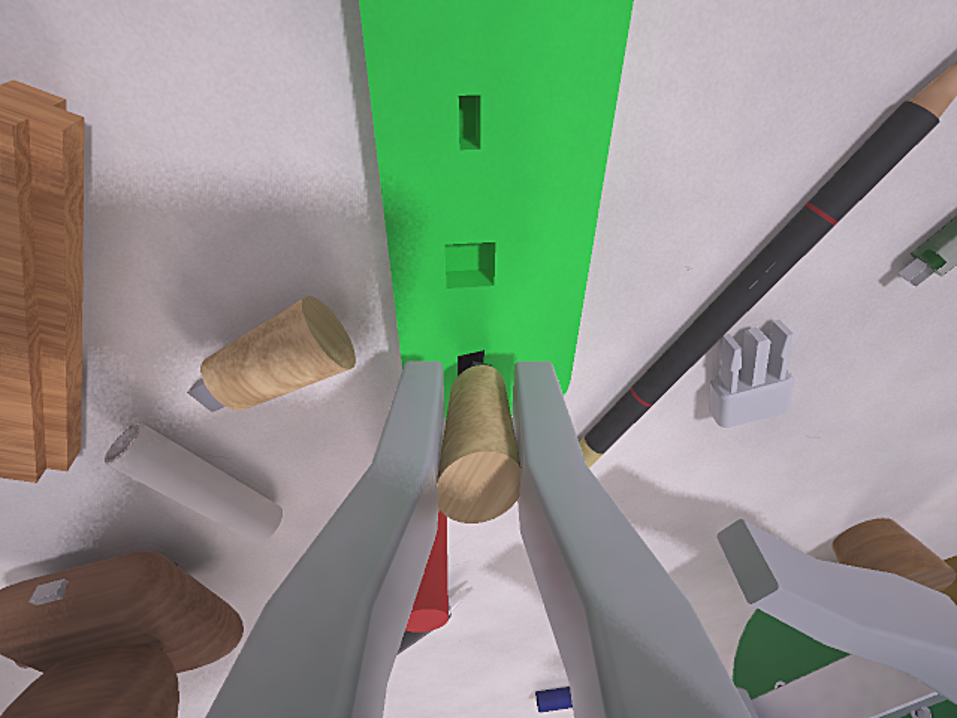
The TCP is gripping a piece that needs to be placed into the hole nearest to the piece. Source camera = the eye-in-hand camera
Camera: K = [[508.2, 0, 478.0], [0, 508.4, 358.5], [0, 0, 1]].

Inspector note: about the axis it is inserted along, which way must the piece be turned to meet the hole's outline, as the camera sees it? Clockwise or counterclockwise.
counterclockwise
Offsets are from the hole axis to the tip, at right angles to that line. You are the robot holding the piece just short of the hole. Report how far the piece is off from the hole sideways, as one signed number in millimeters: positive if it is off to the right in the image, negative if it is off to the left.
+1.2 mm
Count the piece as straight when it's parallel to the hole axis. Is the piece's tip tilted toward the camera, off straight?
No.
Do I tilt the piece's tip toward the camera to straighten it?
Yes.
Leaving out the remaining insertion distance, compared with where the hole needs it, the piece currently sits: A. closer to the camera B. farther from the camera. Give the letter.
B
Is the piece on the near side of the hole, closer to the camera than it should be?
No
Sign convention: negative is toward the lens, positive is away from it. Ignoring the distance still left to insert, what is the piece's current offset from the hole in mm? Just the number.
1.1
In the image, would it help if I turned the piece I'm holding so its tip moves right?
No
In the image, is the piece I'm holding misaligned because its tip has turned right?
Yes
